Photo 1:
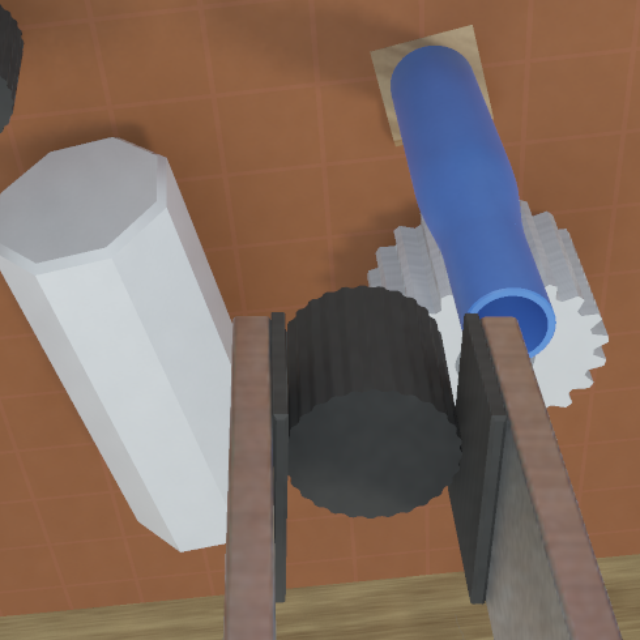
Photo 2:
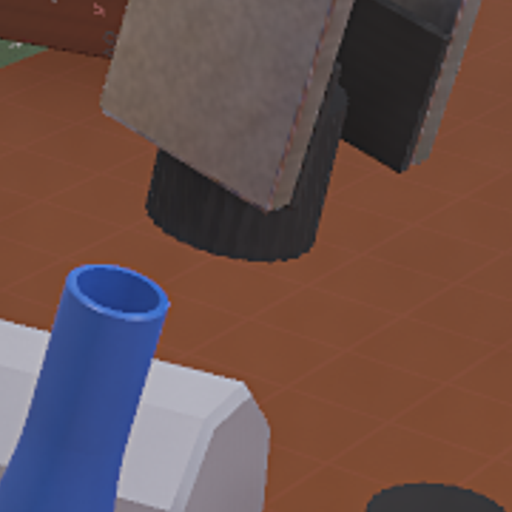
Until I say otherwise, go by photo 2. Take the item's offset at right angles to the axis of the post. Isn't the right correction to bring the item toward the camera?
Yes
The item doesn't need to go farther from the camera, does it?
No, it doesn't.
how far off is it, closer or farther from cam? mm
farther, 14 mm
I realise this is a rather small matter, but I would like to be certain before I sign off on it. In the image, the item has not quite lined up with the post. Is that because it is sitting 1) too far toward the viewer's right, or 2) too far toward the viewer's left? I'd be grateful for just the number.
1
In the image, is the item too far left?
No
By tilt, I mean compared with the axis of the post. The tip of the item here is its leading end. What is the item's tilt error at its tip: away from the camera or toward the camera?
The tip is off by 3° toward the camera.
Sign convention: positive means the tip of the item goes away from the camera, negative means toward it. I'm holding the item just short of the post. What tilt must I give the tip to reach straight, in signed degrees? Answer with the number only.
3
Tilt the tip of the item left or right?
Left
